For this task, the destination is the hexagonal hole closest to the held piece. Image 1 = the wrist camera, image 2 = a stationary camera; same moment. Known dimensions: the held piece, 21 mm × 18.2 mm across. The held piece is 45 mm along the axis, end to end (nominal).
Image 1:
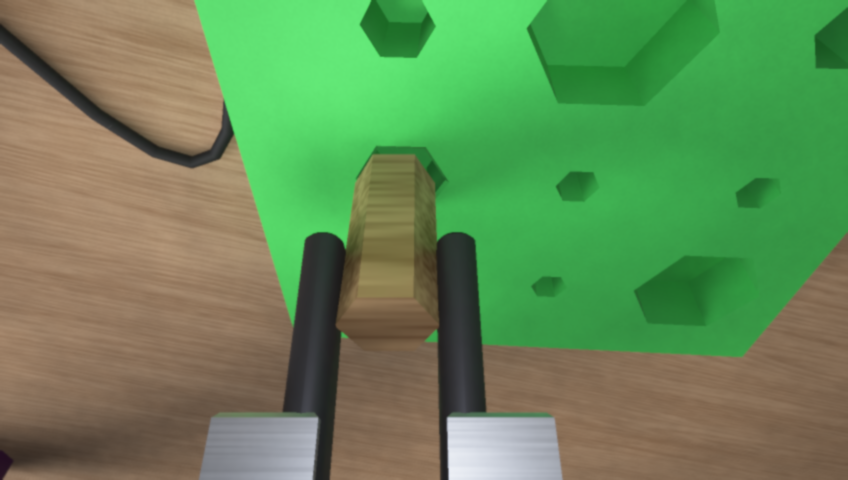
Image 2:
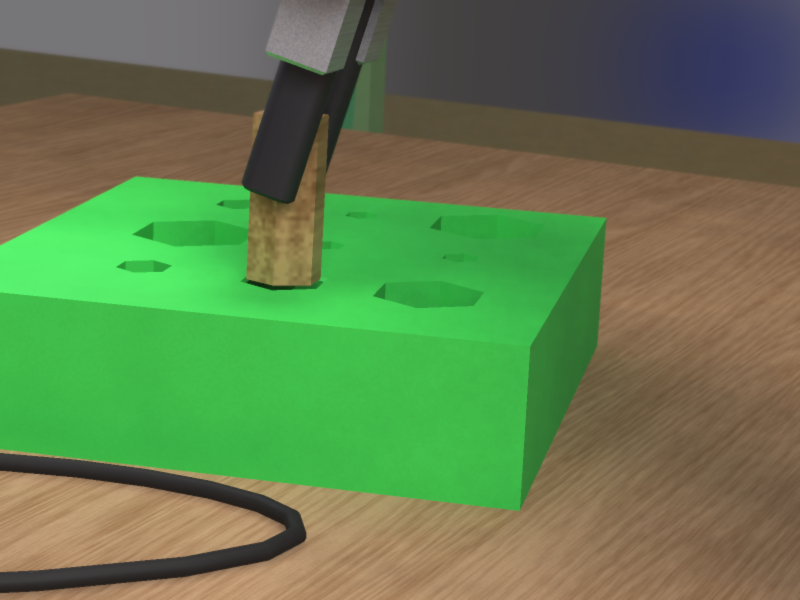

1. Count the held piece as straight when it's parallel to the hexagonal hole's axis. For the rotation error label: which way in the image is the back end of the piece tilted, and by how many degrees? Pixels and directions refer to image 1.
Right, 3°
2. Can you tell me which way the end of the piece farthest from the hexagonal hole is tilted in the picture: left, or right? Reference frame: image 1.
Right
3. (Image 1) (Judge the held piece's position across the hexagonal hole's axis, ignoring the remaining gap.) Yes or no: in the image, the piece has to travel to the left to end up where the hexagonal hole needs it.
No
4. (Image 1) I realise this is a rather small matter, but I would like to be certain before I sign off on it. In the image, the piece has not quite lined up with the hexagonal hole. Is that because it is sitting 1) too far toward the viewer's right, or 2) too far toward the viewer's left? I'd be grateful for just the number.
2
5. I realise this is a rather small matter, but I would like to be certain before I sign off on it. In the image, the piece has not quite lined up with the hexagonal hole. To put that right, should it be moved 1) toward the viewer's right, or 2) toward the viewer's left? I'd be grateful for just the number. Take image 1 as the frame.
1
